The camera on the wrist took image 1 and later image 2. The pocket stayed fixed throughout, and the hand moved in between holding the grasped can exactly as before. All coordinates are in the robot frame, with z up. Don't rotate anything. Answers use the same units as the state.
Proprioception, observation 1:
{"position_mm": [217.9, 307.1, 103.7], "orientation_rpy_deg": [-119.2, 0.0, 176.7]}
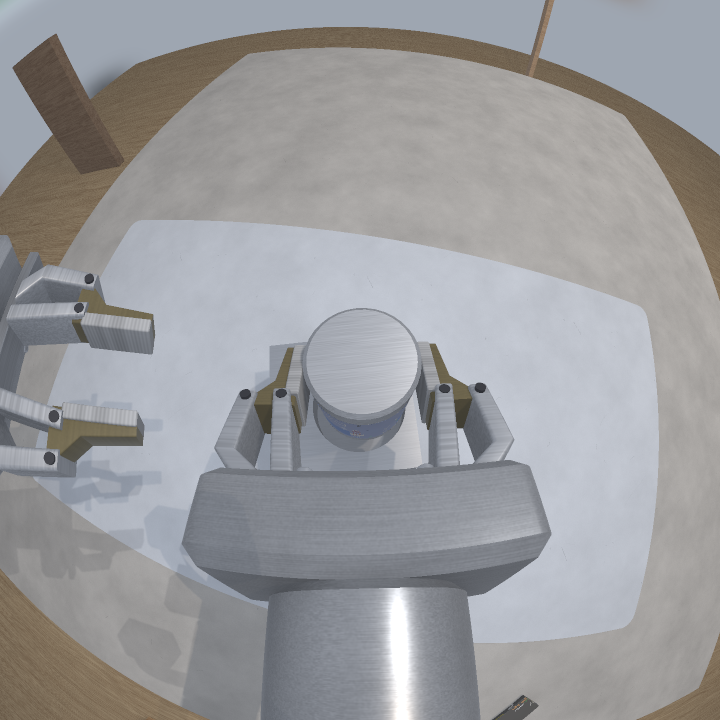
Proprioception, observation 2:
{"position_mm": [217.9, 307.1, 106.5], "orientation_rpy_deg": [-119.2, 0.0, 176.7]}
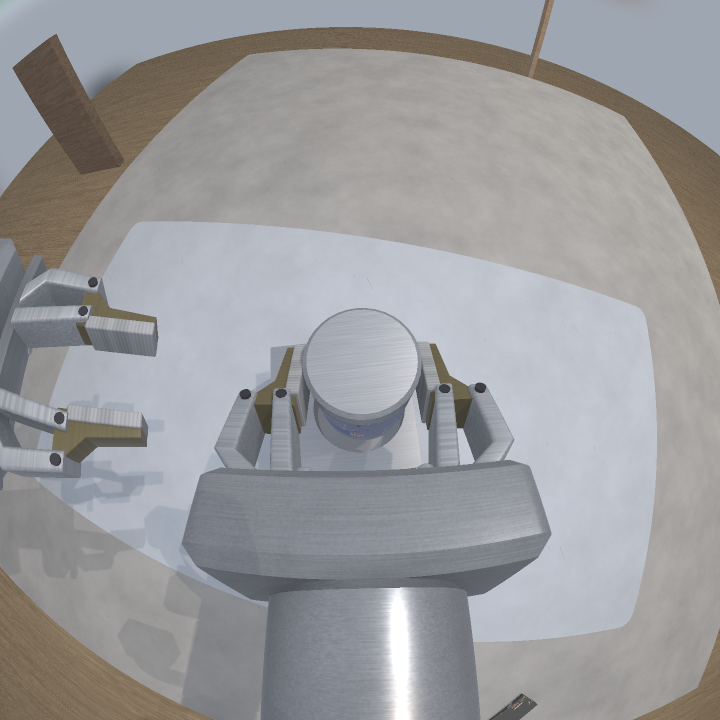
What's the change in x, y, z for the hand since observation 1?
[0.0, 0.0, 2.8]
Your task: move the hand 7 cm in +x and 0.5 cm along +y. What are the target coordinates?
[287.9, 312.1, 106.5]
